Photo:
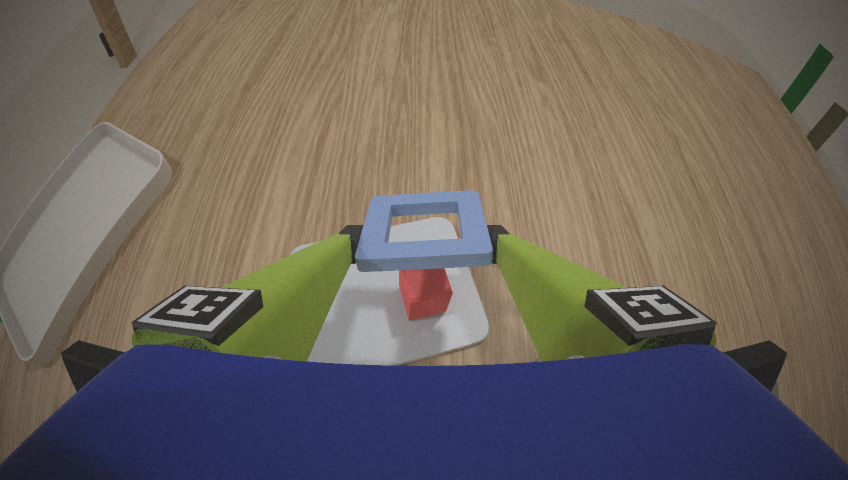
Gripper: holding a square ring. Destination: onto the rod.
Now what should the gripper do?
Swing the square ring's rear end 11 degrees to the right and 26 degrees toward the viewer, pivoting on its leading end. Roll it 16 degrees anticlockwise, as seen from its rear end. Move the square ring 3.4 mm to the right. Then slide it straight on.
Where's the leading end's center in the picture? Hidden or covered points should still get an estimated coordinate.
(424, 232)
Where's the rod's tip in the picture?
(425, 277)
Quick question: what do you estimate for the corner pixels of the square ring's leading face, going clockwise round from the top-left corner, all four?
(373, 207), (477, 201), (493, 266), (356, 272)
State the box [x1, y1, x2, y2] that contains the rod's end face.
[403, 256, 449, 298]
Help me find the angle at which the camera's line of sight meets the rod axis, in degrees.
24 degrees
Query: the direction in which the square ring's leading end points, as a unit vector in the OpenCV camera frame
[0.07, 0.83, 0.56]
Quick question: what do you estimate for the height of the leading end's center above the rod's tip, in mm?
41.5 mm
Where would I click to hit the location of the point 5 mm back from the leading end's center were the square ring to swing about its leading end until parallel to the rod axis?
(425, 226)
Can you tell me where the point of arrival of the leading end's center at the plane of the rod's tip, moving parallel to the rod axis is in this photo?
(419, 273)
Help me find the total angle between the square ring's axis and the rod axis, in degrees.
28 degrees
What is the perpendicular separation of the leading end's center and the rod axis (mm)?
3.6 mm
